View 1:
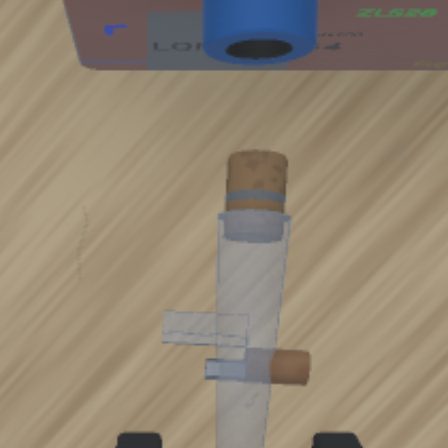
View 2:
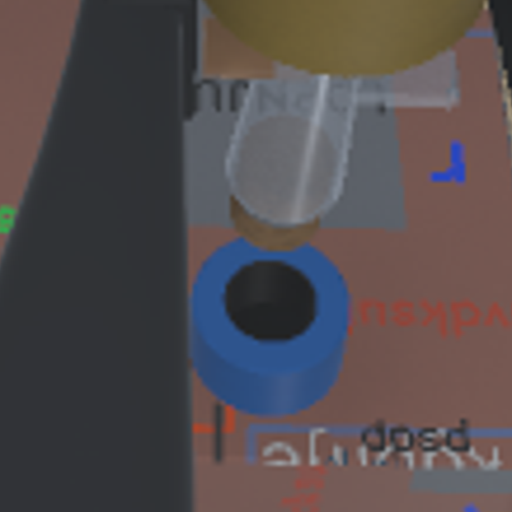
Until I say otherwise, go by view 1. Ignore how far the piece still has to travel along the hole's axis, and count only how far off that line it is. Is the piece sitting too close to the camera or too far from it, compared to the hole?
Too far
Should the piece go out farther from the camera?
No
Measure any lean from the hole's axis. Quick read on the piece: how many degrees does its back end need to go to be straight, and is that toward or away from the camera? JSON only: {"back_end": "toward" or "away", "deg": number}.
{"back_end": "away", "deg": 5}
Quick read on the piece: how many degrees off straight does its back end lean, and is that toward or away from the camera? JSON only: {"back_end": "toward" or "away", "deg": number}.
{"back_end": "toward", "deg": 5}
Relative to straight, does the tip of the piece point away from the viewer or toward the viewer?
away
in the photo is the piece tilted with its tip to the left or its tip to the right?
right
